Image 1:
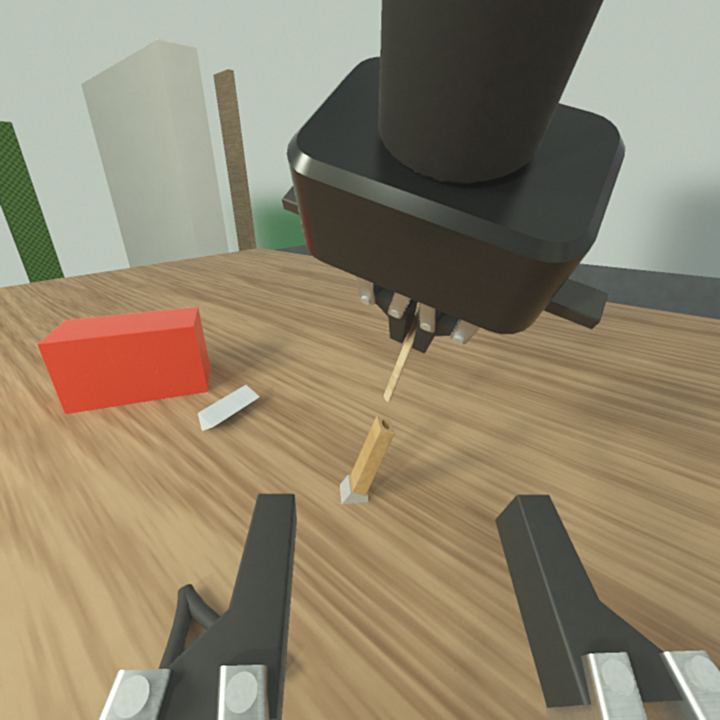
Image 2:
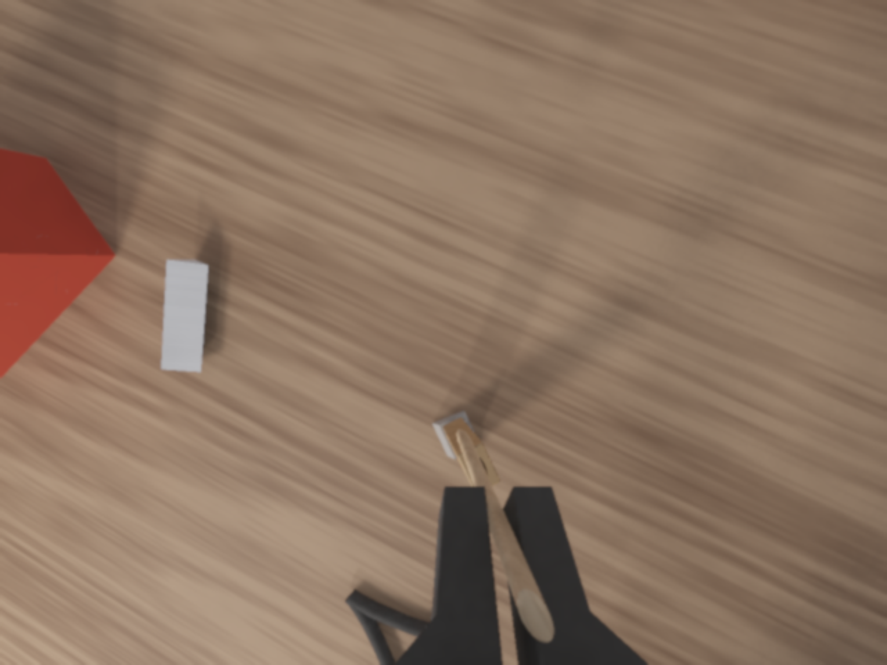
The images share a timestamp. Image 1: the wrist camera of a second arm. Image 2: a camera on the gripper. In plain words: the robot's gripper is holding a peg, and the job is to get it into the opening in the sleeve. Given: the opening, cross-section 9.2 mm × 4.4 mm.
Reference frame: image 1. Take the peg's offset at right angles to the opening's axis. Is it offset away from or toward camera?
Away
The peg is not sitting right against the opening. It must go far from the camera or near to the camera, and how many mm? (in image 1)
Near to the camera, by 11.3 mm.
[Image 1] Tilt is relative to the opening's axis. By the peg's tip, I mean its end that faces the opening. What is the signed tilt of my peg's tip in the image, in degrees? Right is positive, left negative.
2°
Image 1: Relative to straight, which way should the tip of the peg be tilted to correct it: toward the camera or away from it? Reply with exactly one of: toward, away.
toward
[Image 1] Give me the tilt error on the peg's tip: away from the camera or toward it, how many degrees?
Away from the camera, 5°
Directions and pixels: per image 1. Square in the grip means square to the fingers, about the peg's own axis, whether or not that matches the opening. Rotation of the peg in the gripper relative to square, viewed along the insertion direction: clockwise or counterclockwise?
Counterclockwise
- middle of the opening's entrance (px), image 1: [385, 424]
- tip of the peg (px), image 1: [386, 398]
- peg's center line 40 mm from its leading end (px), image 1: [411, 336]
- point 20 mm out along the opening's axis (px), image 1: [399, 393]
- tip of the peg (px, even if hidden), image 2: [465, 441]
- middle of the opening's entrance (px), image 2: [479, 468]
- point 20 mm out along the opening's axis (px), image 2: [493, 491]
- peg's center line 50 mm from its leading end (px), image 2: [502, 534]
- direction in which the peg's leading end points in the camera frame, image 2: [-0.08, -0.08, 0.99]
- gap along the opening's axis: 9.4 mm
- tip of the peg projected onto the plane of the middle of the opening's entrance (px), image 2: [460, 434]
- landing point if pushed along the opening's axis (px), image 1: [380, 412]
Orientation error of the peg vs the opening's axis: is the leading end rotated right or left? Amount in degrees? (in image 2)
right, 1°
